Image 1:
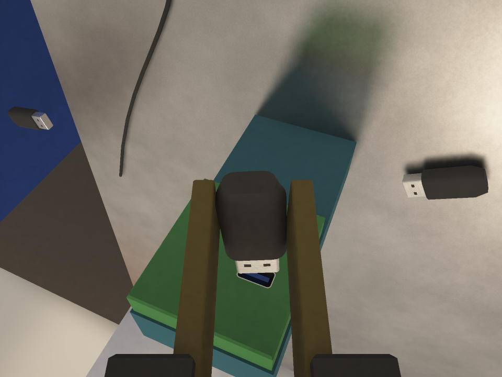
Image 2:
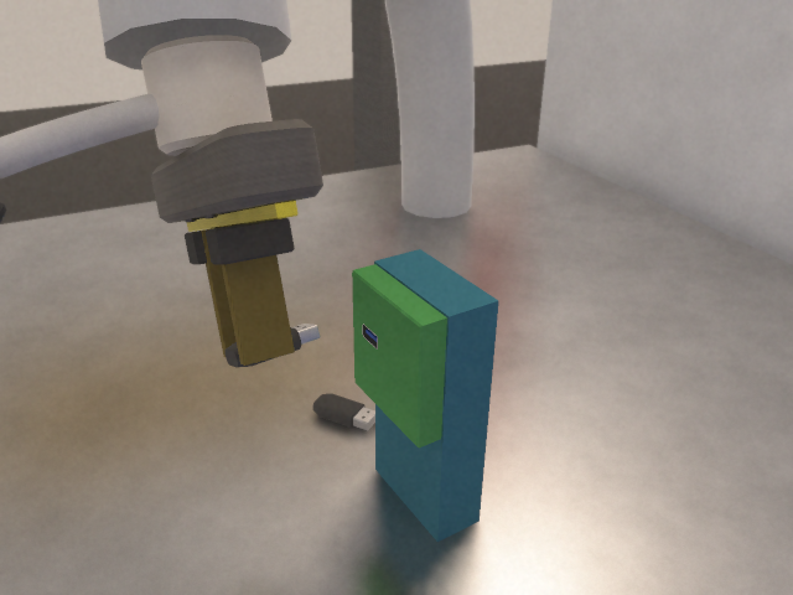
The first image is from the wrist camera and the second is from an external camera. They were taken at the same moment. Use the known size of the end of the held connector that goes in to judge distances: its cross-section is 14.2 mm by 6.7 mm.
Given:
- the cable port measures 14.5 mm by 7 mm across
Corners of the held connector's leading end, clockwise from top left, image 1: (237, 256), (278, 254), (279, 272), (237, 274)
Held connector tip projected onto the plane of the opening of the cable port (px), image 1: (257, 300)
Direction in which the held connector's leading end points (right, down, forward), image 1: [0.07, 0.65, 0.76]
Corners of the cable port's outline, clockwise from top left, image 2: (362, 324), (377, 337), (377, 349), (363, 335)
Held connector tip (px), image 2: (312, 330)
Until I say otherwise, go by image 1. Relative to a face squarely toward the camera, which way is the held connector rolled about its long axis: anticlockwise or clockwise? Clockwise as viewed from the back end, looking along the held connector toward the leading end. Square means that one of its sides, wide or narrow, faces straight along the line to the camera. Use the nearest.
Clockwise
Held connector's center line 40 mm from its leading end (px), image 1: (248, 186)
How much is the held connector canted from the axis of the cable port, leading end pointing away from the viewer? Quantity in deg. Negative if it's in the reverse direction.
-1.1
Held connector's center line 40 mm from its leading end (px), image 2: (234, 357)
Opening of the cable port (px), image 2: (370, 336)
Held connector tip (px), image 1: (258, 264)
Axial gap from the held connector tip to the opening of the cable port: 29.0 mm
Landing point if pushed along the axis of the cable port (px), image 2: (365, 314)
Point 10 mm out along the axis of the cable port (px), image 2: (352, 342)
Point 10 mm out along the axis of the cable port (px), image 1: (256, 262)
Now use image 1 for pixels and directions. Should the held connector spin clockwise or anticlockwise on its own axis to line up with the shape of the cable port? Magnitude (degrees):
Clockwise, 22.6 degrees
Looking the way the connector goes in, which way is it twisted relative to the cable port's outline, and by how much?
Counterclockwise, 22.6°
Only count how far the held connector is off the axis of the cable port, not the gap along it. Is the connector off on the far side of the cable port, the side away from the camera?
No
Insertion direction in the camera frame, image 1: [0.00, 0.64, 0.77]
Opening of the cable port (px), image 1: (256, 274)
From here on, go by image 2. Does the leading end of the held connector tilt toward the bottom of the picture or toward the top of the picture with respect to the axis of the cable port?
Up
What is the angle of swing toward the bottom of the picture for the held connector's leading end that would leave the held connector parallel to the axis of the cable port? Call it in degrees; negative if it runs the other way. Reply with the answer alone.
2.0
